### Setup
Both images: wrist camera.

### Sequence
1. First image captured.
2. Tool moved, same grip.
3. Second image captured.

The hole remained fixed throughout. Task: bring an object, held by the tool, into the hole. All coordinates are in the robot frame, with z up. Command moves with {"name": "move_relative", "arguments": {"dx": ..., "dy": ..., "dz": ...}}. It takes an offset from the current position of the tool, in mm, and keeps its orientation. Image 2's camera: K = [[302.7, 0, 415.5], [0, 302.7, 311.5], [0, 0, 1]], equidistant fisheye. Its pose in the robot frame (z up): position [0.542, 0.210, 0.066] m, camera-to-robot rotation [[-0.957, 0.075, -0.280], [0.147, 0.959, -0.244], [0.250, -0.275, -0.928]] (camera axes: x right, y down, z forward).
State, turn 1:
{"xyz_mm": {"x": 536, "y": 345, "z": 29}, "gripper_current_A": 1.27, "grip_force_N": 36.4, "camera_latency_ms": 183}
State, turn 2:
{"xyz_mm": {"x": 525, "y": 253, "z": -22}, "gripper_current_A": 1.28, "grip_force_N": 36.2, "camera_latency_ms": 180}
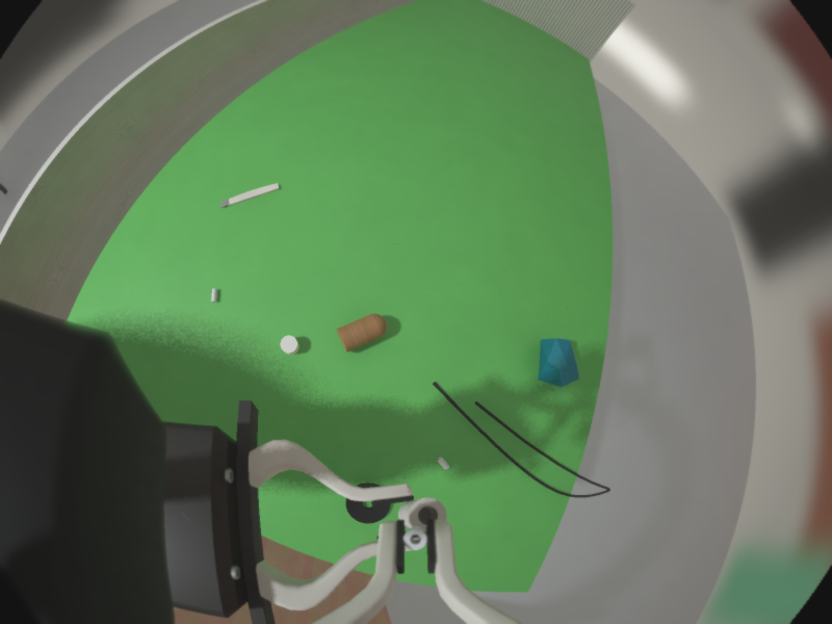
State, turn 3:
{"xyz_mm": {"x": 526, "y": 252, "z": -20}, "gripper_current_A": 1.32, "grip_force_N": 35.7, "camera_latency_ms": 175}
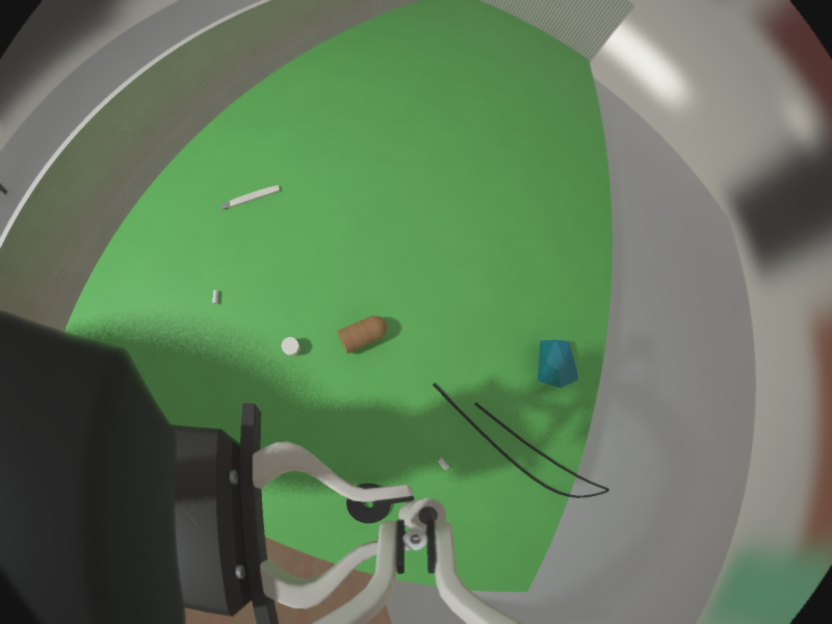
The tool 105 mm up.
{"name": "move_relative", "arguments": {"dx": 0, "dy": 0, "dz": 105}}
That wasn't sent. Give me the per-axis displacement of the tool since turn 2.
{"x": 1, "y": -1, "z": 2}
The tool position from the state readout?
{"x": 526, "y": 252, "z": -20}
